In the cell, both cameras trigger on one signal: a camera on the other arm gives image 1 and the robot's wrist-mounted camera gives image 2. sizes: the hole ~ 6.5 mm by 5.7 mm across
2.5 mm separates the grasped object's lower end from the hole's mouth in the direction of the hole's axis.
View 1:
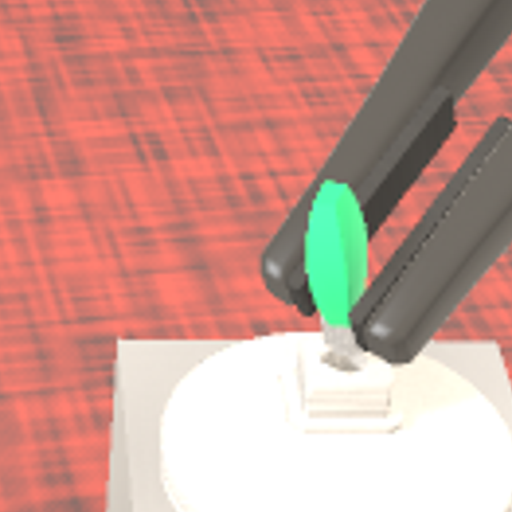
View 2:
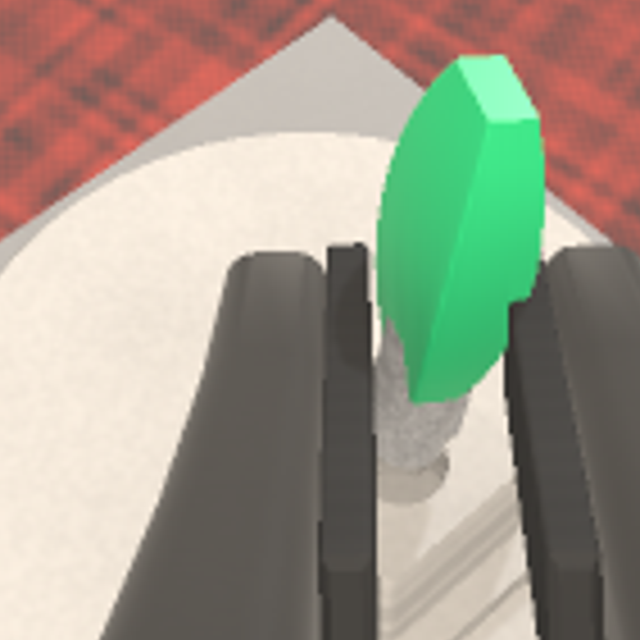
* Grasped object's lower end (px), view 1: x=348, y=345
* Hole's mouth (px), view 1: x=346, y=359
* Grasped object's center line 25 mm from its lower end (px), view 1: x=330, y=197
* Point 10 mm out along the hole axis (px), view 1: x=355, y=302
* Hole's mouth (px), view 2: x=399, y=460
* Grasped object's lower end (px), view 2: x=401, y=434
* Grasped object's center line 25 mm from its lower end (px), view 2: x=494, y=95
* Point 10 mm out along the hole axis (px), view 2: x=406, y=350
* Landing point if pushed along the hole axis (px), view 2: x=400, y=461
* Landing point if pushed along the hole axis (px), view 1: x=346, y=359
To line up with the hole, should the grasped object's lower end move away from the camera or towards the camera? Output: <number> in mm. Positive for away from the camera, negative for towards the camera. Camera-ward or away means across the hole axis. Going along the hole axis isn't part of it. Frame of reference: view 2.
0.0
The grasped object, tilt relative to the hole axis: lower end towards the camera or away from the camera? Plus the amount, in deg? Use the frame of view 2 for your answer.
Towards, 9°
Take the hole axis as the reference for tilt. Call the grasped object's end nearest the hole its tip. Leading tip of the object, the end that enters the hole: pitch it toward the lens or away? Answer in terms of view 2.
Away
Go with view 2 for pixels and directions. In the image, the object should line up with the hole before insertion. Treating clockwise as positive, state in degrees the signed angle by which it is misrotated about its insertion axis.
+25°
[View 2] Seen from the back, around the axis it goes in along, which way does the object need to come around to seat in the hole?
Counterclockwise
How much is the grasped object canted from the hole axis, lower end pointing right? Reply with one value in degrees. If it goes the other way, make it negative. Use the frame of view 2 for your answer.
-9
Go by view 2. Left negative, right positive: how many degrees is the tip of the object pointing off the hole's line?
-9°
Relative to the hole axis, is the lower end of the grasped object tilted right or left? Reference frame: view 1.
Right
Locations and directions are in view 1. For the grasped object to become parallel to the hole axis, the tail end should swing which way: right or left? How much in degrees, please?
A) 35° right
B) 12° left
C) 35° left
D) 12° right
D
